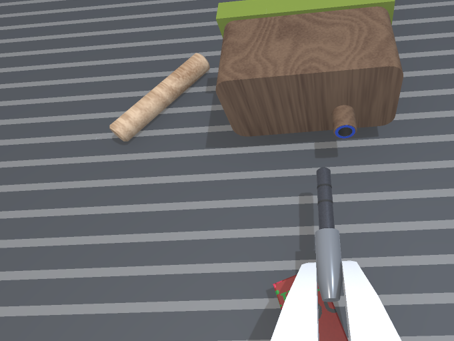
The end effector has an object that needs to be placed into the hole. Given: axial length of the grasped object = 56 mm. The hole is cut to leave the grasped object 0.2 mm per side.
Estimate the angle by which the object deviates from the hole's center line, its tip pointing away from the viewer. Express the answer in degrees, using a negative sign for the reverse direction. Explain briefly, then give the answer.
Tip at (323, 169)
50 mm back along its center line: (330, 283)
If it were straight, that would be at (330, 284)
The difference has a component of 0.7 px toward the viewer
At about 0.65 px/mm, that's 0.7 / 0.65 = 1.1 mm
Its tail end leans asin(1.1 / 50) = 1° that way, so its tip points away from the viewer
Answer: +1
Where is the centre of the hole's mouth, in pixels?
(345, 131)
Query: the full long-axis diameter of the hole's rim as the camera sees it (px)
14 px
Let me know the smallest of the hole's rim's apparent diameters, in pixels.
9 px
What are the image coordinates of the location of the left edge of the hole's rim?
(338, 132)
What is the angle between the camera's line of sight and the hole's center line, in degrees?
52°
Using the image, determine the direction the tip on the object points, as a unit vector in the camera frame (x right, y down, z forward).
[-0.03, -0.87, 0.50]
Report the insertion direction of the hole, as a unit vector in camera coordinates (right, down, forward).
[-0.04, -0.88, 0.48]
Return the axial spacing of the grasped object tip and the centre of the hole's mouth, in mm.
20.2 mm
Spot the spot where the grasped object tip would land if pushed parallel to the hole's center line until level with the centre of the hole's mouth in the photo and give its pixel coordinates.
(321, 133)
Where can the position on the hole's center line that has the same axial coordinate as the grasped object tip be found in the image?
(349, 168)
